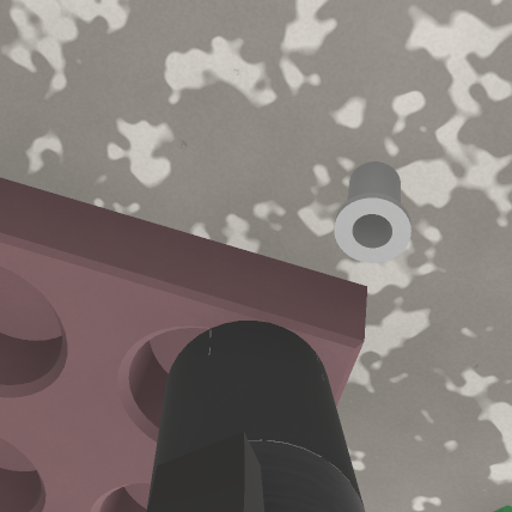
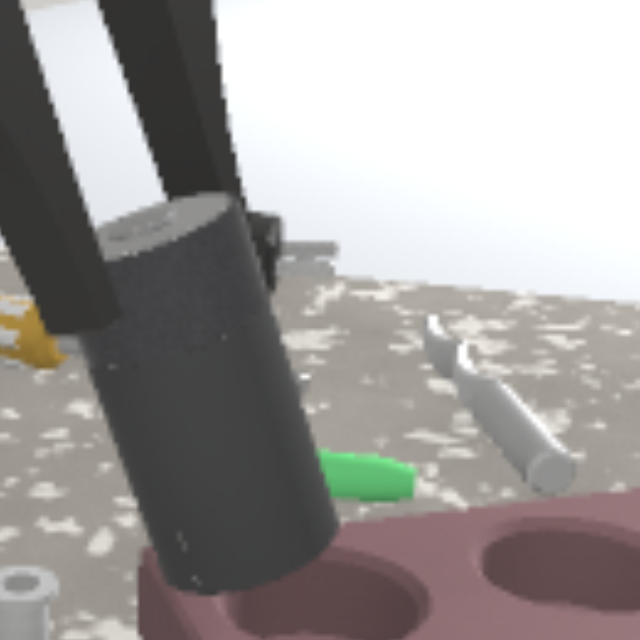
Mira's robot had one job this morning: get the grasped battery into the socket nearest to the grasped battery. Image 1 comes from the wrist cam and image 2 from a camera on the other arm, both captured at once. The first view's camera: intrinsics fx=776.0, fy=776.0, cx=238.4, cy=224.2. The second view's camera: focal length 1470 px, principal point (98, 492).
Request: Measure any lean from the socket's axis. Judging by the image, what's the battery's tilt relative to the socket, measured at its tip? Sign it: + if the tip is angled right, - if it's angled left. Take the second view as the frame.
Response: 18.7°
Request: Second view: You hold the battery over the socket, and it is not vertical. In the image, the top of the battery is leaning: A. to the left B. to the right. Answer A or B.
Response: A
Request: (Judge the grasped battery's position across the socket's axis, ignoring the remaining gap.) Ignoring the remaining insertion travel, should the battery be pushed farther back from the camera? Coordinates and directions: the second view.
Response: No.
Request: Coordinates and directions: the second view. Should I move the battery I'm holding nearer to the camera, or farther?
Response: I should move it nearer.
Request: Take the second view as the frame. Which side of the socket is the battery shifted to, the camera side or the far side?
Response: The far side, 3.9 mm.
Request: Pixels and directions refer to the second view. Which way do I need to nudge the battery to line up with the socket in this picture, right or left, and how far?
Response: Right, 12.9 mm
